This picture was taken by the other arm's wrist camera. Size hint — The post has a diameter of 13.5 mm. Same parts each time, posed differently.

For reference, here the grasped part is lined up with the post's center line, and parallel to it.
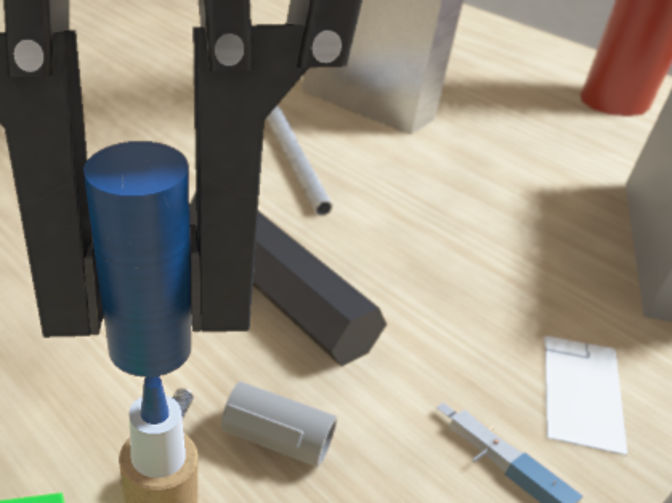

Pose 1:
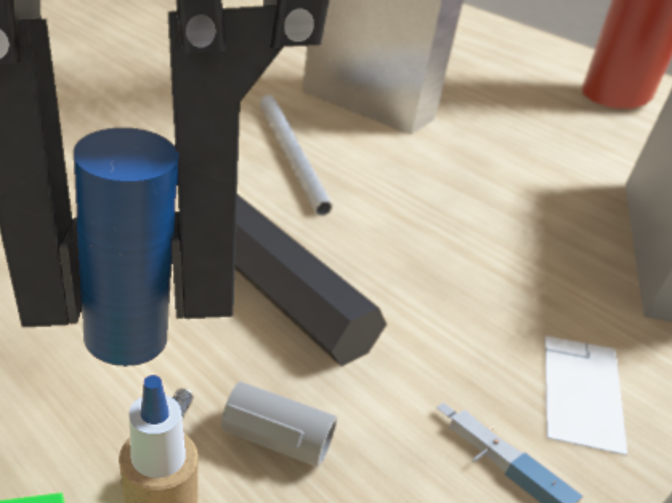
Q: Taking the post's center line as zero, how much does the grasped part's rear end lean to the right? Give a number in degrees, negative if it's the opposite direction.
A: 4.6
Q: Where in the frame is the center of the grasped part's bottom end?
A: (125, 337)
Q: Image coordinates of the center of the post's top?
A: (152, 381)
